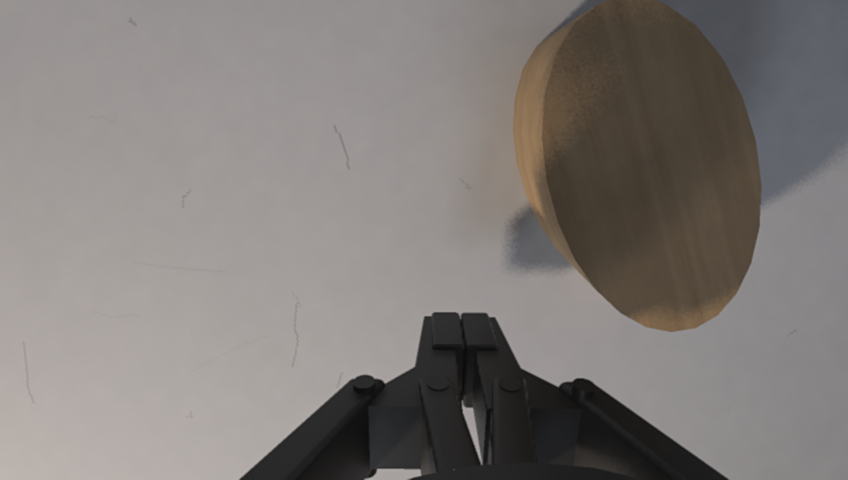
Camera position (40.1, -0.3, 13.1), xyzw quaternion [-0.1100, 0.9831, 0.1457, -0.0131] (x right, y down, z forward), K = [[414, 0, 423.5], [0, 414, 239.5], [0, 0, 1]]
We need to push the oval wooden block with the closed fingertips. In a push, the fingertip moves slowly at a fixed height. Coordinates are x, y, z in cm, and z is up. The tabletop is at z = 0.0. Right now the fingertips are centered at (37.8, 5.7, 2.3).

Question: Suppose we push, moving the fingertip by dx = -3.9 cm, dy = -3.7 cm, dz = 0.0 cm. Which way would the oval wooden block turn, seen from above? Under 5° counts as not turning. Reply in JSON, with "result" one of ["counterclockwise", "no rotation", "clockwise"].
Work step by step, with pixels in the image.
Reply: The push goes from (458, 340) to (631, 252).
In the image, it goes mostly right.
The center of mass is at (622, 173). Projected to the push's height, it's at (634, 177).
The push's line passes below the center of mass.
Pushing right, below the center of mass, turns it counterclockwise.
Answer: {"result": "counterclockwise"}
